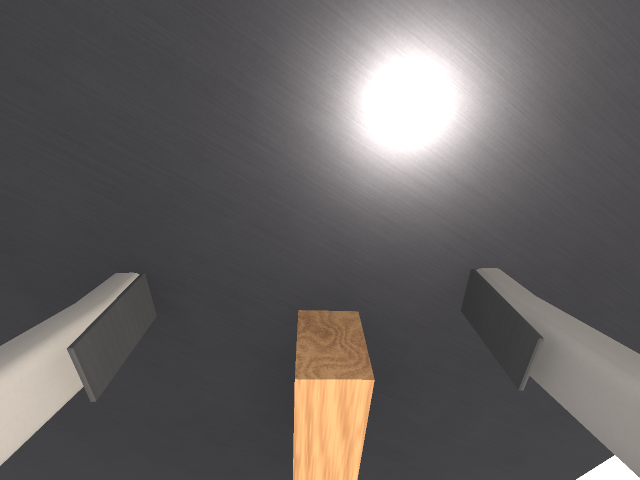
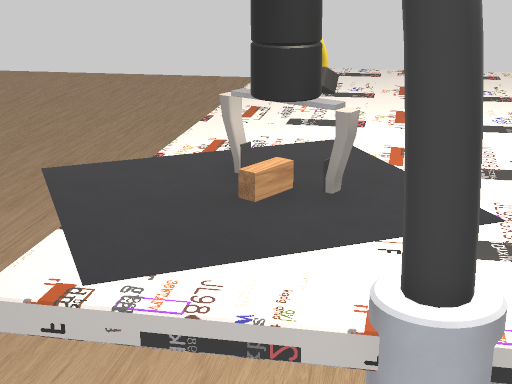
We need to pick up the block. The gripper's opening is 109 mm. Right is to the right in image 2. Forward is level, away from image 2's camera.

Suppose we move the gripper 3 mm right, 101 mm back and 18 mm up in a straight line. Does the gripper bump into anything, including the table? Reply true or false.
true
